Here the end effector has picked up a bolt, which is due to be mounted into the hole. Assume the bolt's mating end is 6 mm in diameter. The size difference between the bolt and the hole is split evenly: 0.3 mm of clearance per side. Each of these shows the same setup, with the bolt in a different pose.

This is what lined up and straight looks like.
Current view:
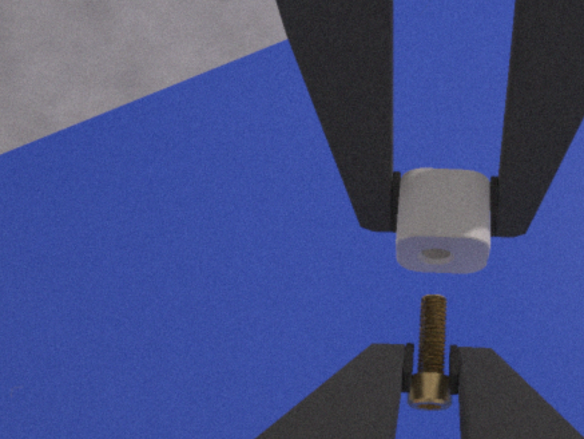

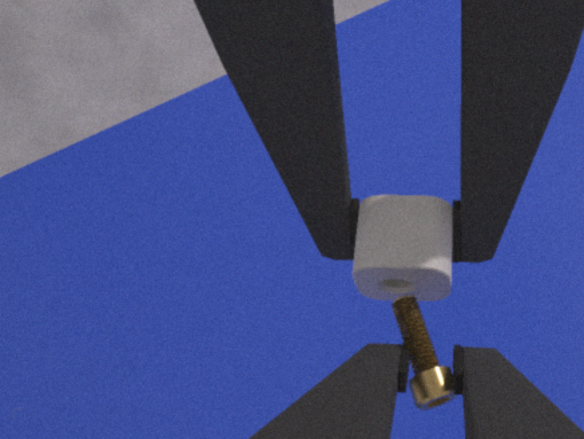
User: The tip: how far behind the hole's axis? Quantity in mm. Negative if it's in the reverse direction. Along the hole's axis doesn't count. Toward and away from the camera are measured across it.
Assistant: 2

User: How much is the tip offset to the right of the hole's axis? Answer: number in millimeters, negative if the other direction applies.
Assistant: 2

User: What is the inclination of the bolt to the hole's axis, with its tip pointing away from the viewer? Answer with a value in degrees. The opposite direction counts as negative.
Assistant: 3
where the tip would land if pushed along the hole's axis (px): x=404, y=289

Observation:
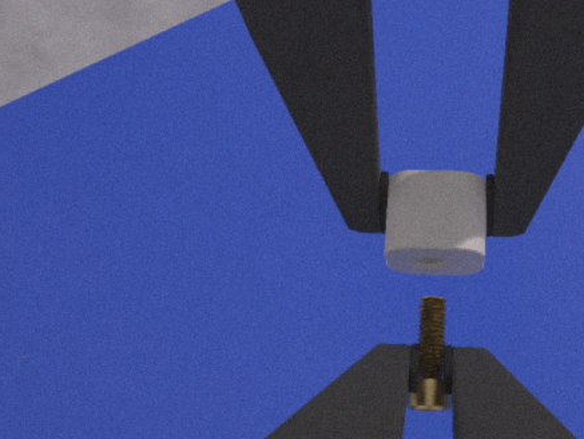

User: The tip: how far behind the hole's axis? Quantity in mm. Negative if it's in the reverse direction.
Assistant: 5

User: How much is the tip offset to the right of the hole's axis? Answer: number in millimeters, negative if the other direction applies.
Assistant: 1

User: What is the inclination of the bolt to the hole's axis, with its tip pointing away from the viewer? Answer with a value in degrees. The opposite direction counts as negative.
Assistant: 0
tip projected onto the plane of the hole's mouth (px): x=434, y=269

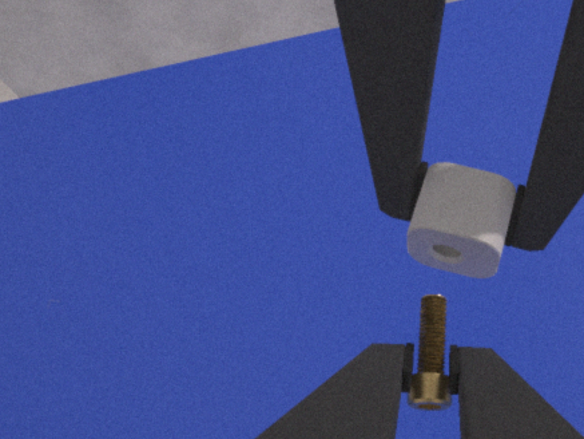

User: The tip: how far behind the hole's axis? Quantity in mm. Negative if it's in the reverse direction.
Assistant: 3
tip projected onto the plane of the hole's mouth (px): x=445, y=259

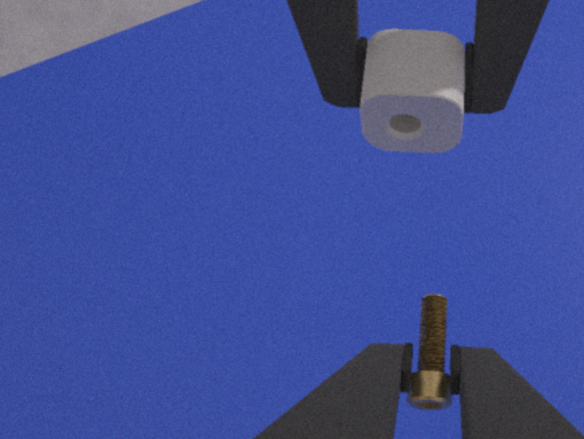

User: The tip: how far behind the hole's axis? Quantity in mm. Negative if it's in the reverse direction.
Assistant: 24

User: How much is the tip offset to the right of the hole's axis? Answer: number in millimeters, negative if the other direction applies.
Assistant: 9

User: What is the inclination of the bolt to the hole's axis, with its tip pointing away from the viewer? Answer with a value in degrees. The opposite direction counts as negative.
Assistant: 2
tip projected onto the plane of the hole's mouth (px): x=439, y=189

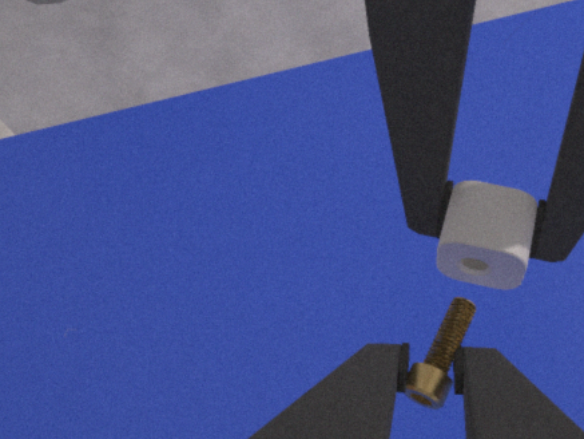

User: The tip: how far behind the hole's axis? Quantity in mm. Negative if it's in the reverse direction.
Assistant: -4

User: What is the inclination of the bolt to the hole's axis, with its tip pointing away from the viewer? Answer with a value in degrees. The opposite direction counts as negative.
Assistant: 2
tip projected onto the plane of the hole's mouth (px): x=474, y=259

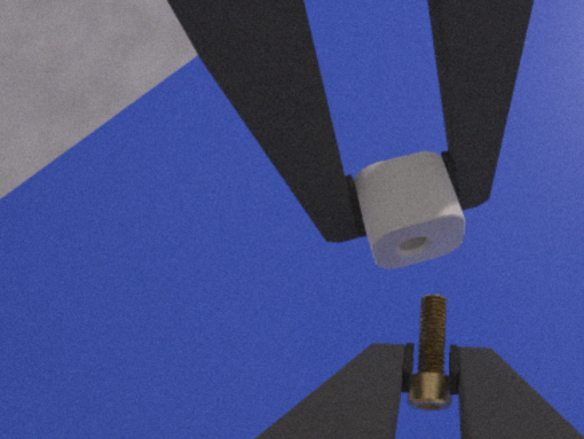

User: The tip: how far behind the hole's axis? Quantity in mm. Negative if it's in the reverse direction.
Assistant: 4

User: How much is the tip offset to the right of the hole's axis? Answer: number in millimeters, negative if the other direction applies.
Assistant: 1

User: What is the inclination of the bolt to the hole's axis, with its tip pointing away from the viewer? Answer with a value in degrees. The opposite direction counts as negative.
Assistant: 2
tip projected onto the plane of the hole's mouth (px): x=418, y=253
